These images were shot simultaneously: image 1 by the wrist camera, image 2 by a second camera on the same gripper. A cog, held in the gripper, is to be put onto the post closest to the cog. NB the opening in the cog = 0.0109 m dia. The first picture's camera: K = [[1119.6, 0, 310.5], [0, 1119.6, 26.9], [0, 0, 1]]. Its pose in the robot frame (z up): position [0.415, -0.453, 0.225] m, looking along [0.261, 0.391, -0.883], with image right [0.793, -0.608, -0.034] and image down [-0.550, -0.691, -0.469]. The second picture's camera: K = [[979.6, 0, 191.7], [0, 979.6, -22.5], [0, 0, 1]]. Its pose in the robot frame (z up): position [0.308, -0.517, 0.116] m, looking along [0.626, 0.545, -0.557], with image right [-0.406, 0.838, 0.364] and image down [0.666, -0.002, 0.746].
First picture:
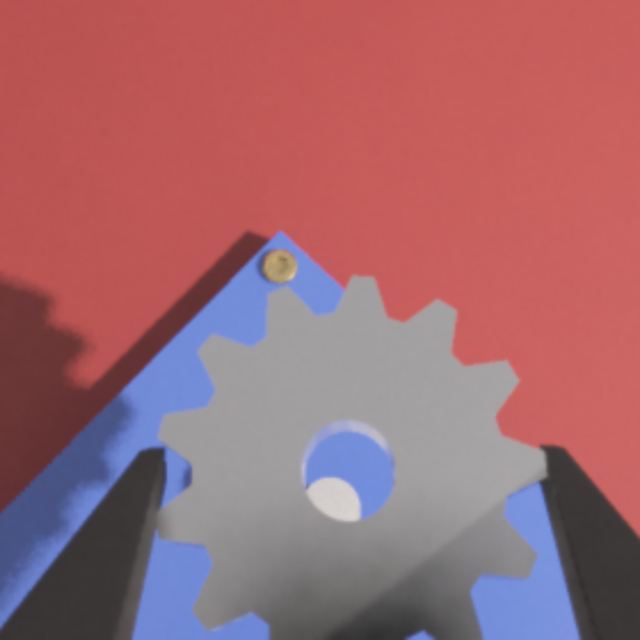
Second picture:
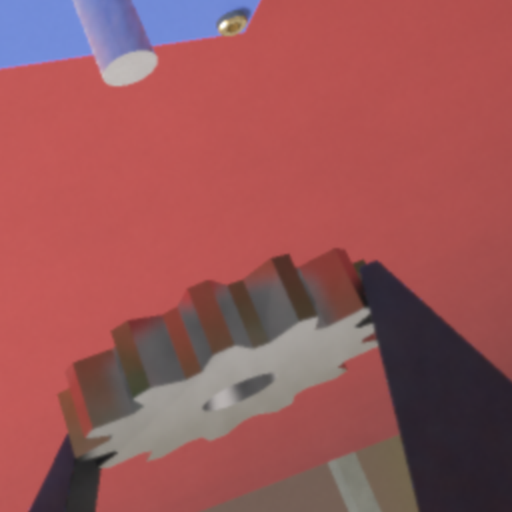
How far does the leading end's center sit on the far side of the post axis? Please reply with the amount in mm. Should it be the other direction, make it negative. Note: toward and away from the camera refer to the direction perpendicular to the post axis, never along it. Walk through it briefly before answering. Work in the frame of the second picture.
Leading end at [216, 333], post at [130, 68]
Gap along the axis ≈ 43.8 mm
Pushed straight on, it lands at [114, 78]
Its miss has a component of 2.9 px away from the camera
Scale that way ≈ 3.12 px/mm
Offset = 2.9 / 3.12 = 0.9 mm
Answer: 0.9

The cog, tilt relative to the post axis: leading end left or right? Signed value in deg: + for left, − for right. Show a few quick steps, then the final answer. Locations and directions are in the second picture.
Leading end at [216, 333]
10 mm back along its center line: [244, 404]
If it were straight, that would be at [244, 404]
The difference has a component of 0.0 px left
At about 7.61 px/mm, that's 0.0 / 7.61 = 0.0 mm
Its back end leans asin(0.0 / 10) = 0° that way
Answer: 0

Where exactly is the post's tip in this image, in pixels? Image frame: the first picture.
[330, 509]

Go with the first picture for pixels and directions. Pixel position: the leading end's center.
[348, 477]

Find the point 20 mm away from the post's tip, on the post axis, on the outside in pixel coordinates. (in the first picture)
[327, 496]

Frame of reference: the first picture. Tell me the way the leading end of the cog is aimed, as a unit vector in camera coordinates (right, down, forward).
[0.03, 0.47, 0.88]

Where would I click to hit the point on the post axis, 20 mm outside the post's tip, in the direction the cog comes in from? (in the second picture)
[173, 174]

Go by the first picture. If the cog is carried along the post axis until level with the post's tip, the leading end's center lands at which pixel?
[350, 509]
